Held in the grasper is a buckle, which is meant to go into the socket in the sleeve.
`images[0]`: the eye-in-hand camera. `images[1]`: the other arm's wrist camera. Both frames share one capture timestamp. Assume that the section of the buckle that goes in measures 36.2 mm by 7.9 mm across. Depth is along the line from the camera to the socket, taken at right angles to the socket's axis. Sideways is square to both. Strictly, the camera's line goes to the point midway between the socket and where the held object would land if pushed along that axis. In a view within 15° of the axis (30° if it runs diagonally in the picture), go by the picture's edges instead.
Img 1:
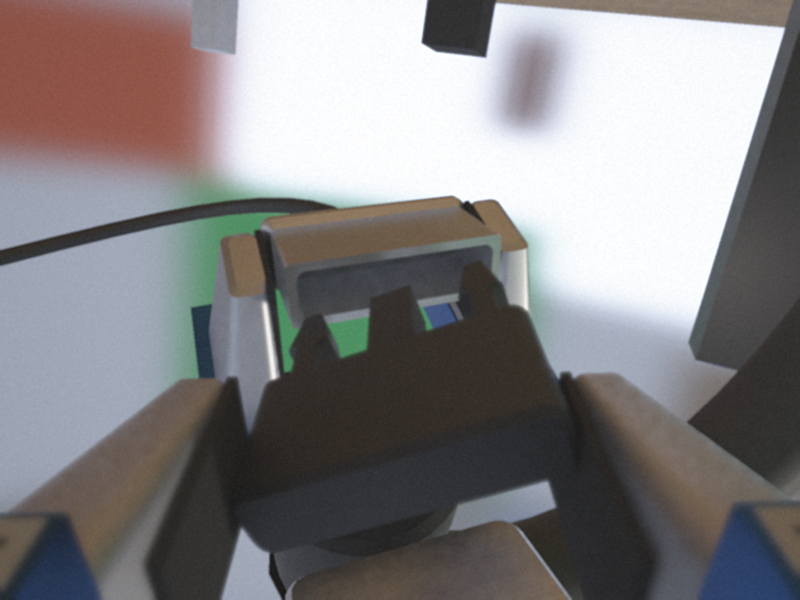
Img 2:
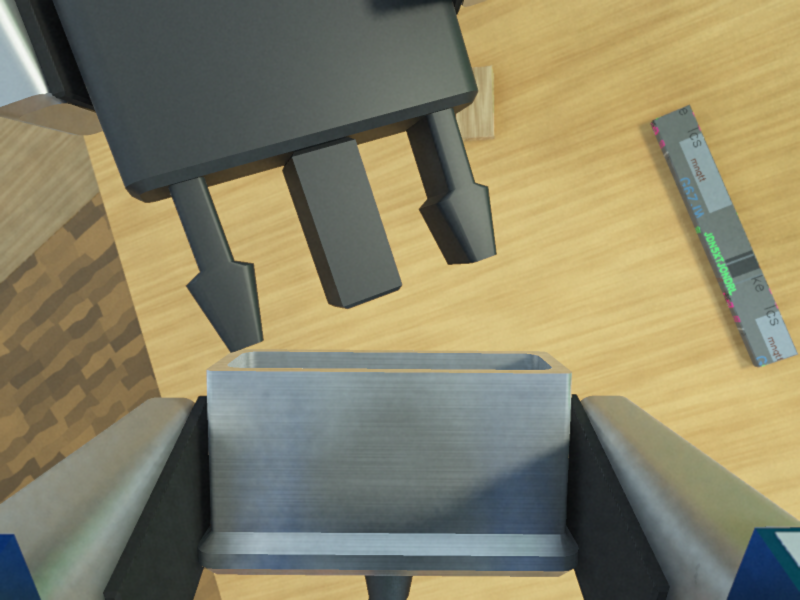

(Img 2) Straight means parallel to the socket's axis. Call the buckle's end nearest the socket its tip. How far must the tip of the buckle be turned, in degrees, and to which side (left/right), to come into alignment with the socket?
18 degrees, left
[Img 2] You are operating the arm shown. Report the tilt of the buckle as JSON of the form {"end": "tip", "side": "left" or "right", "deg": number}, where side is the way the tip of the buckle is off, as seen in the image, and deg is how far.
{"end": "tip", "side": "right", "deg": 18}
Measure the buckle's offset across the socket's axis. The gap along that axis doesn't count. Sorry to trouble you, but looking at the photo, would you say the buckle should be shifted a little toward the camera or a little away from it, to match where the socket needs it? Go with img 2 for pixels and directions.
away
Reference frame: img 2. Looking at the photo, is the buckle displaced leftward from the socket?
Yes
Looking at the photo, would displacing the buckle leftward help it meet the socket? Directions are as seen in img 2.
No
